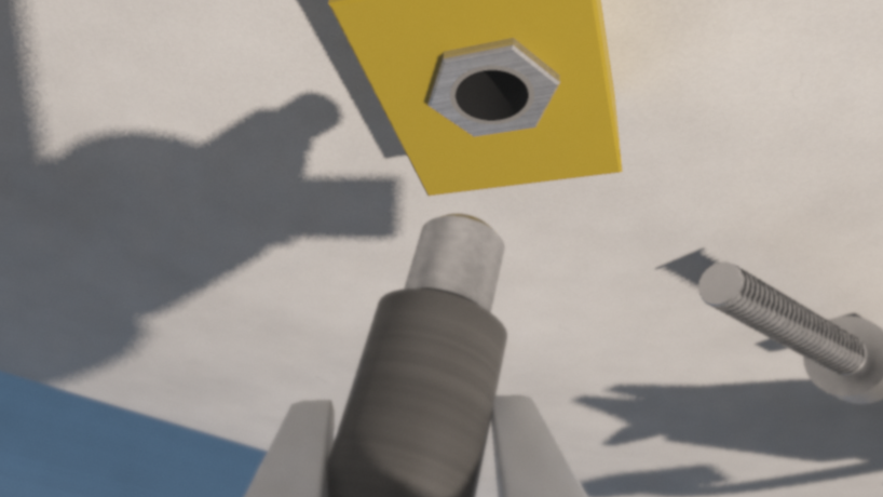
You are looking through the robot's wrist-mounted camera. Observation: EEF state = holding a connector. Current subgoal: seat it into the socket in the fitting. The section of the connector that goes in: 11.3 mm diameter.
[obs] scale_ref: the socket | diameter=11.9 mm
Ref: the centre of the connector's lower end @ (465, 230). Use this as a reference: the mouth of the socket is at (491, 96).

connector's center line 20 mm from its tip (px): (429, 367)
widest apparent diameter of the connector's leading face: 59 px
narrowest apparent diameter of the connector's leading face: 31 px
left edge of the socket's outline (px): (455, 95)
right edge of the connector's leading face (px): (494, 236)
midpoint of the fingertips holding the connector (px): (411, 404)
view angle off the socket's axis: 45.9°
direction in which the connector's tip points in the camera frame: [0.28, -0.80, 0.52]
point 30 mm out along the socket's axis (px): (485, 253)
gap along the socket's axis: 29.6 mm
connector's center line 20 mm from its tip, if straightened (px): (456, 371)
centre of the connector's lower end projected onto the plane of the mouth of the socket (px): (474, 74)
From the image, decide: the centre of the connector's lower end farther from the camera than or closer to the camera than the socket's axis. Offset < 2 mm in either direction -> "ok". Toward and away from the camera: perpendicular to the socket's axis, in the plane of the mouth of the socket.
closer
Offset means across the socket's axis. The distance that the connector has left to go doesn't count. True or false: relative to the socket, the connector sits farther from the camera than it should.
False
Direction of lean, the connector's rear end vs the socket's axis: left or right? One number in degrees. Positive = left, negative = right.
9.4
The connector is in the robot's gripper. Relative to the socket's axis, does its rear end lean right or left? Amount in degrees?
9.4° left
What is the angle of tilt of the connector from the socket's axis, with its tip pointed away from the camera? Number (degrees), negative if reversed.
-0.2
